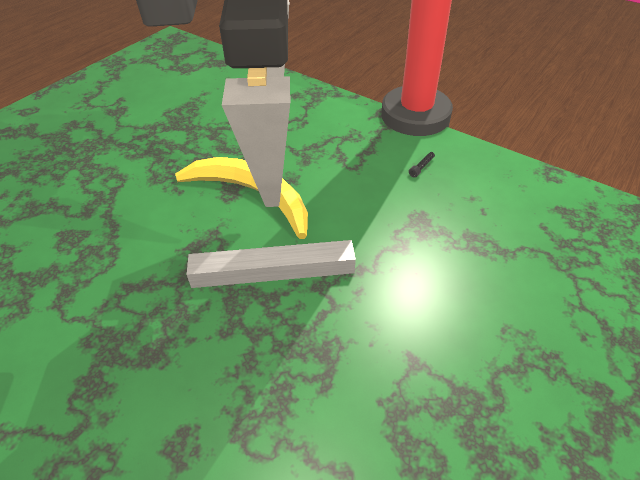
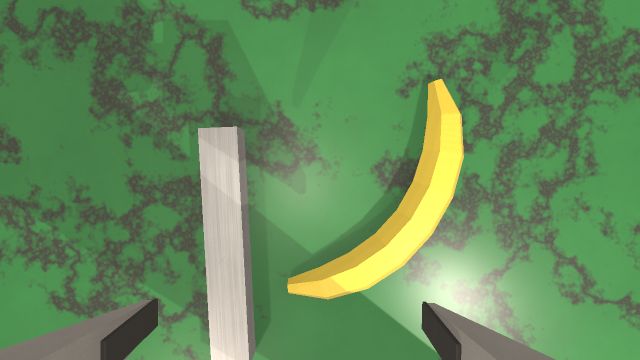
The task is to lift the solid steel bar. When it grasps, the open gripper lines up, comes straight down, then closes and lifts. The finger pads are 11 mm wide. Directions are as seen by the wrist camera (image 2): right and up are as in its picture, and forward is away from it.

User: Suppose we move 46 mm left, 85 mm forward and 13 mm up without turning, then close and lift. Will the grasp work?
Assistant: Yes.

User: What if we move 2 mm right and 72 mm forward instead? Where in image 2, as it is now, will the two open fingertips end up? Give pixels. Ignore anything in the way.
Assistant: (219, 264) and (388, 266)

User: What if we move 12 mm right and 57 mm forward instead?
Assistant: (229, 271) and (411, 273)
